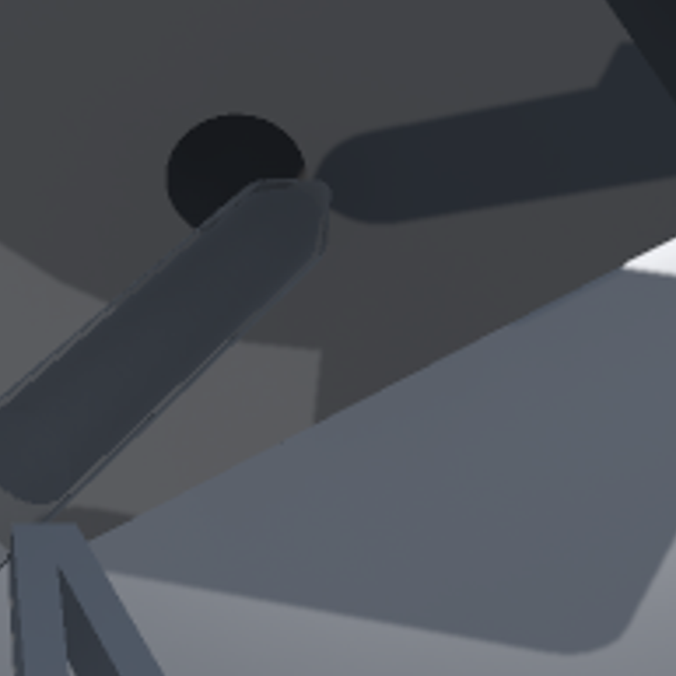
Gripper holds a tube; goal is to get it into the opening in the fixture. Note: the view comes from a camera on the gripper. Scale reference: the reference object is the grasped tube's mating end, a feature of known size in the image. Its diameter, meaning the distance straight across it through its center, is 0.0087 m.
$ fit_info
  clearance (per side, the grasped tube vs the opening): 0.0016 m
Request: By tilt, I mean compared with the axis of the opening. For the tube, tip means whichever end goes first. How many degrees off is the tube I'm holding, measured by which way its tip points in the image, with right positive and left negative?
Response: 20°

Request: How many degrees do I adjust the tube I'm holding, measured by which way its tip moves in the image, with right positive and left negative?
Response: -20°

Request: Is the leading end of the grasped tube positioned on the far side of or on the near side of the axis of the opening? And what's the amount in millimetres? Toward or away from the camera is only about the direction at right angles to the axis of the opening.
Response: 0.4 mm to the near side

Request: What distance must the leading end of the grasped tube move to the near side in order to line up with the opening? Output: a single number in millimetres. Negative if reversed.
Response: -0.4

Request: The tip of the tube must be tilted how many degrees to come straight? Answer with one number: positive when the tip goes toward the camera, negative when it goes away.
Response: -2°

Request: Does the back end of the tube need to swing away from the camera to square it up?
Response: No
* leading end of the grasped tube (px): (318, 191)
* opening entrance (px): (235, 179)
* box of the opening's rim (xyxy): [165, 114, 306, 241]
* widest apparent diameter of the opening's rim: 141 px
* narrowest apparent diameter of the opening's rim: 126 px
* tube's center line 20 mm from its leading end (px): (208, 291)
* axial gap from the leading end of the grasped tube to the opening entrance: 0.5 mm
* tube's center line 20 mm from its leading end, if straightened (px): (298, 305)
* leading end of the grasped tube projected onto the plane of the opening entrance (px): (319, 189)
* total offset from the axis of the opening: 7.0 mm
